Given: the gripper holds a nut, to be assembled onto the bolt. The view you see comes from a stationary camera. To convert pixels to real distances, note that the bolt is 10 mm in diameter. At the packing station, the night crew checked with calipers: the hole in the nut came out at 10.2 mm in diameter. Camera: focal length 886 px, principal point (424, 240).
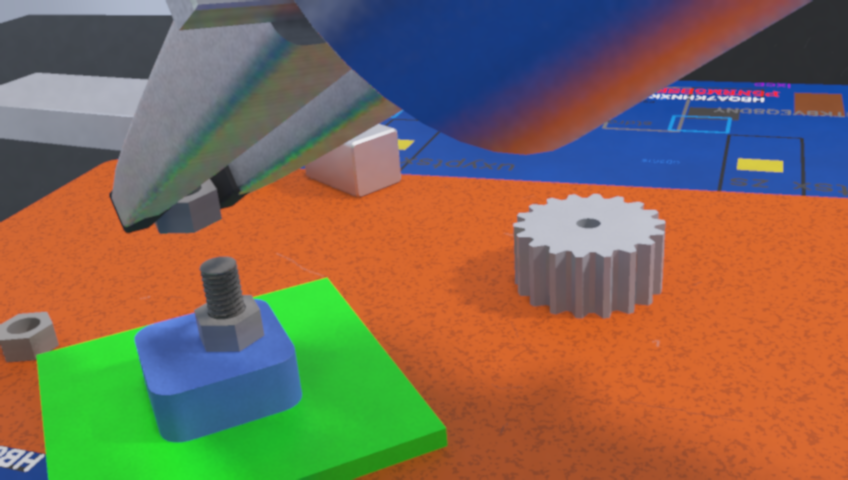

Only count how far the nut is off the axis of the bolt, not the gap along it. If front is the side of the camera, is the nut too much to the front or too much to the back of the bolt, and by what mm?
Too much to the back, 2.5 mm.
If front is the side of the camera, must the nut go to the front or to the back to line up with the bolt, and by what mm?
To the front, 2.5 mm.
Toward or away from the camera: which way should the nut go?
Toward the camera
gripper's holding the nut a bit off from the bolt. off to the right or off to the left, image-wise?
to the left
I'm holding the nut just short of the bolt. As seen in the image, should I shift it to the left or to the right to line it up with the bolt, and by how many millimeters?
To the right, 5.3 mm
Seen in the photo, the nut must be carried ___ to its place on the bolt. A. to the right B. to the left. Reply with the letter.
A
